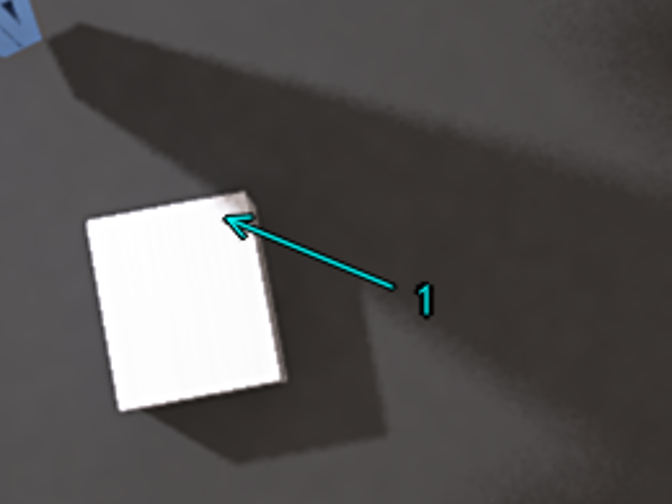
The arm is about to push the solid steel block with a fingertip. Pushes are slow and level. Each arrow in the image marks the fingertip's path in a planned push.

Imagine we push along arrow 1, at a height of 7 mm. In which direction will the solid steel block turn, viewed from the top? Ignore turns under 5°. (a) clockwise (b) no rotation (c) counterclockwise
c
